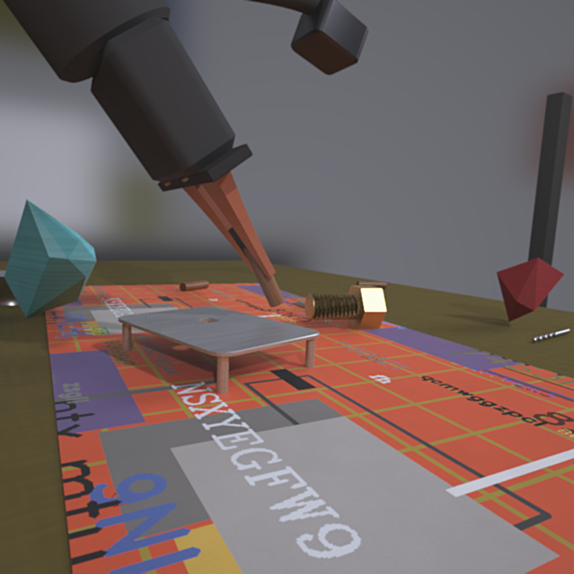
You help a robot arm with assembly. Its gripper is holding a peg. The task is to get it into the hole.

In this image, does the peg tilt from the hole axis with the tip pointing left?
no

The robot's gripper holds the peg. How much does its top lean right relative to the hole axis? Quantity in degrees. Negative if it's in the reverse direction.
-26

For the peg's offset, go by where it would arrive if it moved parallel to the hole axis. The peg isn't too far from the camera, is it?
Yes, it is.

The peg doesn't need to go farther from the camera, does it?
No, it doesn't.

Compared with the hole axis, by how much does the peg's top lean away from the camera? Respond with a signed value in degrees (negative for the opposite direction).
-12

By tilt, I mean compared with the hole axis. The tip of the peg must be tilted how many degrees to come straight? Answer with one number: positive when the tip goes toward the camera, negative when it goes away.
+12°
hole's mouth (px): (209, 320)
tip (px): (277, 303)
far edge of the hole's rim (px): (210, 318)
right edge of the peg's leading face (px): (284, 300)
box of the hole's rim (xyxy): [199, 318, 219, 322]
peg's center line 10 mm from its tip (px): (270, 288)
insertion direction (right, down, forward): [-0.05, 0.99, 0.13]
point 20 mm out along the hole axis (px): (210, 285)
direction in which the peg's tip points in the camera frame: [0.39, 0.86, 0.34]
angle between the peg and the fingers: 8°
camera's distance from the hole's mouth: 26.5 cm

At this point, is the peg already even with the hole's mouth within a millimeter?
no
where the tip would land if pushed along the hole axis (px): (276, 316)
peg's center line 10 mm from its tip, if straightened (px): (277, 286)
